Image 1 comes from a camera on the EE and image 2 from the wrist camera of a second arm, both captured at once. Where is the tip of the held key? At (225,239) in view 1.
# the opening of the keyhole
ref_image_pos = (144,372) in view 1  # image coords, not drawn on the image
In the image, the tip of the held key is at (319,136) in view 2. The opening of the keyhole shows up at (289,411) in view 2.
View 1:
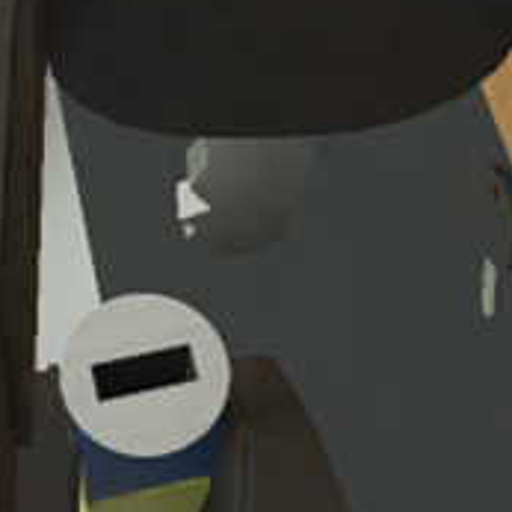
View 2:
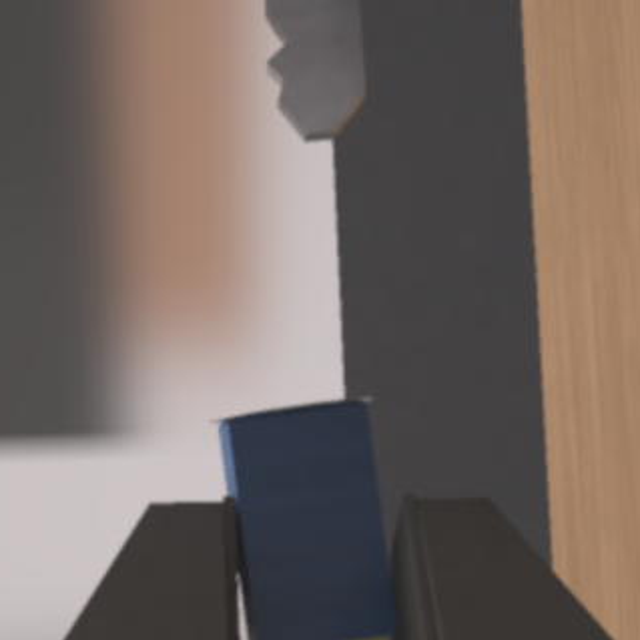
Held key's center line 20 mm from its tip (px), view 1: (260,99)
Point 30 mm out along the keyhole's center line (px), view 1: (151,203)
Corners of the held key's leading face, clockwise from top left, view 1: (207,222), (239,221), (243,256), (210,256)
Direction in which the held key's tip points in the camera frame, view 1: [-0.06, 0.60, 0.80]
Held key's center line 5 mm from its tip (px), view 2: (315,75)
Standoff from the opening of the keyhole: 22.3 mm
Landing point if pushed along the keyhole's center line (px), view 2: (355,402)
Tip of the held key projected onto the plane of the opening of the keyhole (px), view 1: (210,359)
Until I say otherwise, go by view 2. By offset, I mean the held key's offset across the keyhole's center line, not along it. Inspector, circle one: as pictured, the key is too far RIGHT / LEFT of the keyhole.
Right
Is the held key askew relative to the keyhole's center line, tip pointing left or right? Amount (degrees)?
3.3° left
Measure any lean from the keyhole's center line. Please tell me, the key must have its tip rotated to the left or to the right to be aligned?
To the right.
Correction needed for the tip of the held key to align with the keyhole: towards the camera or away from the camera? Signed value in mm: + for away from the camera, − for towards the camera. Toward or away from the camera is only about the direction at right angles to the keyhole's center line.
-1.1
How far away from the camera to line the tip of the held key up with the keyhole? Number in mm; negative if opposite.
-1.1
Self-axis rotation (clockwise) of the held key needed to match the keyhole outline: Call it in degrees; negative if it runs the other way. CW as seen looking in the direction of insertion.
-9.9
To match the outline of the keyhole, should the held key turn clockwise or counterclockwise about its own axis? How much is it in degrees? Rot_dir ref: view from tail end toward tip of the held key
9.9° counterclockwise
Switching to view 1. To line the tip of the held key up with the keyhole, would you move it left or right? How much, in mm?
5.3 mm left
